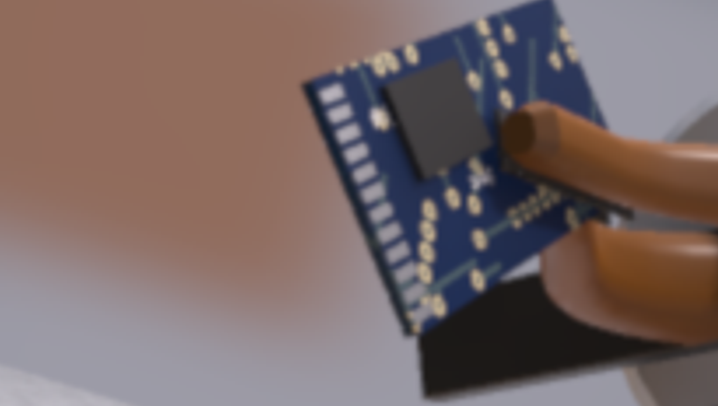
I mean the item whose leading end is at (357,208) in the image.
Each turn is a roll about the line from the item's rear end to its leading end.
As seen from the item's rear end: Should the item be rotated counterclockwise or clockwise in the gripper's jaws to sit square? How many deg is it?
2.8° counterclockwise
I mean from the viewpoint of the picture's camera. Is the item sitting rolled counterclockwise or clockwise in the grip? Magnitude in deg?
2.8° counterclockwise
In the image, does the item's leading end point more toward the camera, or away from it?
Toward
